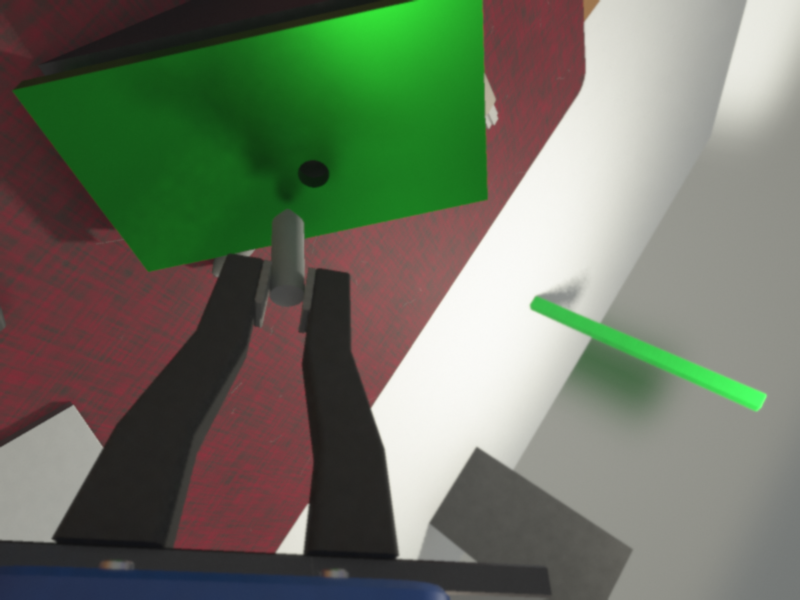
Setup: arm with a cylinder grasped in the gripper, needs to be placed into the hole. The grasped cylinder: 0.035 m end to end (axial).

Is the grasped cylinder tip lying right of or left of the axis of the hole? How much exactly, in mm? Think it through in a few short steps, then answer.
Tip at (288, 212), hole at (313, 174)
Gap along the axis ≈ 3.9 mm
Pushed straight in, it lands at (288, 205)
Its miss has a component of 24.9 px left
Scale that way ≈ 3.17 px/mm
Offset = 24.9 / 3.17 = 7.9 mm
So: 7.9 mm left
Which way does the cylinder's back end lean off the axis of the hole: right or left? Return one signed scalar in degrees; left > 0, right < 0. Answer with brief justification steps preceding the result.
Tip at (288, 212)
30 mm back along its center line: (287, 282)
If it were straight, that would be at (285, 274)
The difference has a component of 2.1 px right
At about 3.63 px/mm, that's 2.1 / 3.63 = 0.6 mm
Its back end leans asin(0.6 / 30) = 1° that way, so its tip points left
So: -1
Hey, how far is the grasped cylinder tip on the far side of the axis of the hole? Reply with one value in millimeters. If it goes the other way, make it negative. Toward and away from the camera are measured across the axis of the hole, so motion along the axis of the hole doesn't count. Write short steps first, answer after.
Tip at (288, 212), hole at (313, 174)
Gap along the axis ≈ 3.9 mm
Pushed straight in, it lands at (288, 205)
Its miss has a component of 32.5 px farther from the camera
Scale that way ≈ 2.67 px/mm
Offset = 32.5 / 2.67 = 12.2 mm
So: 12.2
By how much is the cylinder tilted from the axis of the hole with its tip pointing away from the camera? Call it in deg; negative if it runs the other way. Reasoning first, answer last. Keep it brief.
If it were straight, the cylinder would be seen about 35° from end-on
It's seen about 41° from end-on
Its back end leans 41 - 35 = 6° farther from the camera, so its tip points closer to the camera
So: -6
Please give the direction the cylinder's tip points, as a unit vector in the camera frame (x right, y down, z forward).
[-0.14, -0.78, 0.61]
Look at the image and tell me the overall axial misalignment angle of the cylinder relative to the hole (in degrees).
6
